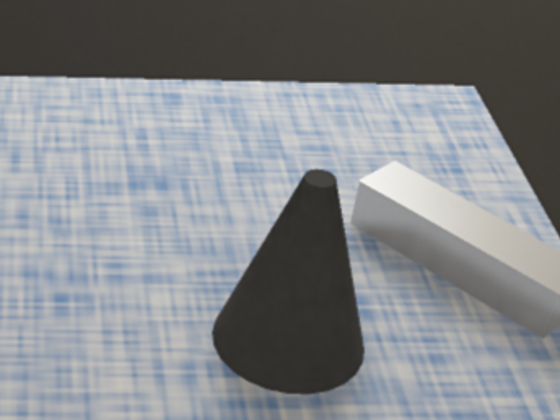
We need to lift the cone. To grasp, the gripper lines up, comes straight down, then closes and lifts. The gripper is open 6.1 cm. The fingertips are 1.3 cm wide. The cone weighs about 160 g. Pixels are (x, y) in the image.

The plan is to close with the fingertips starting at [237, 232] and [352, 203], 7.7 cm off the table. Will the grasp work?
Yes
